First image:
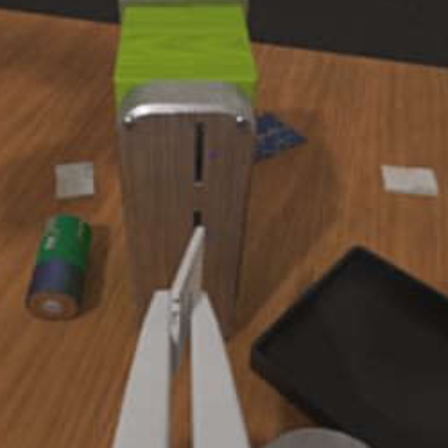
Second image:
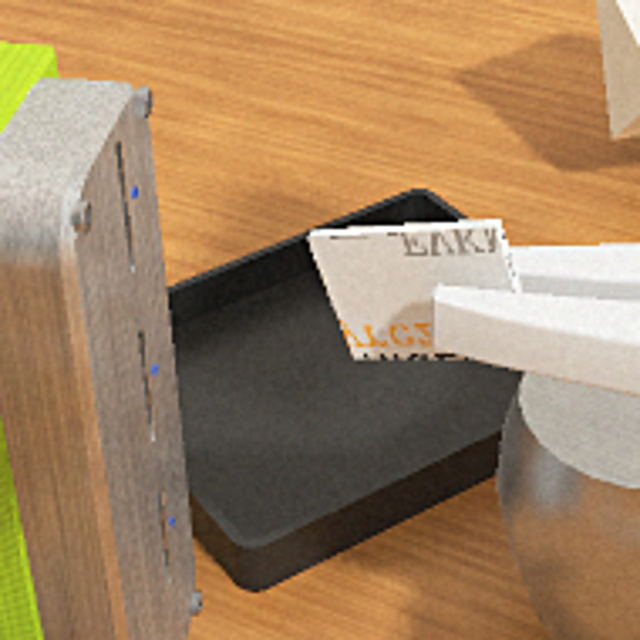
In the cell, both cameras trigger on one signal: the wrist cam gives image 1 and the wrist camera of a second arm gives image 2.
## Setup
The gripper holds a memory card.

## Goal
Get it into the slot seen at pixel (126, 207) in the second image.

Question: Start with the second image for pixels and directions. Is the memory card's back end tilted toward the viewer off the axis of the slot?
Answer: yes
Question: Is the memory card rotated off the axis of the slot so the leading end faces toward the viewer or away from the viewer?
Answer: away
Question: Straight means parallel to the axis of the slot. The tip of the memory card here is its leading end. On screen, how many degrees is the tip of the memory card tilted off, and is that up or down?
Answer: 6.8°, down
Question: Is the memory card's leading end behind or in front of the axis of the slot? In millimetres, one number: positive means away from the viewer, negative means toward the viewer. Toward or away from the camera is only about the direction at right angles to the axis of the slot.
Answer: 7
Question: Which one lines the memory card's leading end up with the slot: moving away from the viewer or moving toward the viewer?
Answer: toward
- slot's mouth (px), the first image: (199, 155)
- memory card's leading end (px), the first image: (198, 263)
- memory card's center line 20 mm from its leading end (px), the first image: (184, 303)
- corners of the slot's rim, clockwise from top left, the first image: (196, 123), (204, 123), (202, 184), (194, 184)
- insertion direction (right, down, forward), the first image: [-0.01, -0.70, 0.72]
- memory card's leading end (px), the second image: (332, 296)
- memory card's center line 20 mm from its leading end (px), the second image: (446, 292)
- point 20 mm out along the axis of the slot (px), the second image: (248, 217)
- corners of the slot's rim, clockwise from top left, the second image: (121, 137), (135, 264), (131, 273), (116, 146)
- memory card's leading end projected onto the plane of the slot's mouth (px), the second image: (132, 278)
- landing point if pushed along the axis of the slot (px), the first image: (195, 187)
